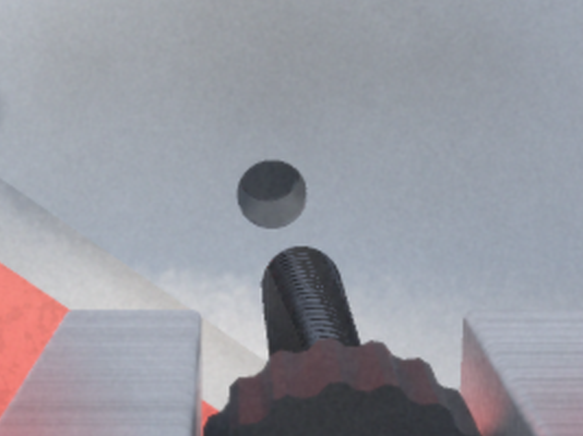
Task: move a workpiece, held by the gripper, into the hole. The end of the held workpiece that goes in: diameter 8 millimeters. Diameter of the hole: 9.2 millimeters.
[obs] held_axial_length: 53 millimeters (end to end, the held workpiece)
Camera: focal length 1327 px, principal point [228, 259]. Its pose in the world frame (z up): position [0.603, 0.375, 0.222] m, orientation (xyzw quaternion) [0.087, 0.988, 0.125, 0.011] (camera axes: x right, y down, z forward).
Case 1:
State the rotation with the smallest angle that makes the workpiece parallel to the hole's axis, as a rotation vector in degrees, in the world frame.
[1, 0, 0]

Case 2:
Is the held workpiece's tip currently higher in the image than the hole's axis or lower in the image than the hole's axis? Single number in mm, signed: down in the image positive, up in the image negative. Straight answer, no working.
0

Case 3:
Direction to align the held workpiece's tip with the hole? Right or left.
Left

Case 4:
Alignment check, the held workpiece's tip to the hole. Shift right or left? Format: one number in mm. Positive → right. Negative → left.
-1

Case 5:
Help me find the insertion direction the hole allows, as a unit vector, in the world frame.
[0.00, 0.00, -1.00]

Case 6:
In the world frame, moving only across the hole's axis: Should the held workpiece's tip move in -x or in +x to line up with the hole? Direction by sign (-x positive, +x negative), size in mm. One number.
-1
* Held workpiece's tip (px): [300, 282]
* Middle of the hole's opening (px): [272, 194]
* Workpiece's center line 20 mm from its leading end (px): [314, 349]
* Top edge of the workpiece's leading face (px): [301, 245]
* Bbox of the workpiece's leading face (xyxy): [262, 245, 339, 319]
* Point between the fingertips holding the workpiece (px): [330, 423]
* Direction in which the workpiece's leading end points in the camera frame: [0.00, -0.26, 0.96]
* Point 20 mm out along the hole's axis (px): [277, 229]
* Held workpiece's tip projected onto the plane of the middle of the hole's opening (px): [283, 195]
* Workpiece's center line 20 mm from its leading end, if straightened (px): [313, 345]
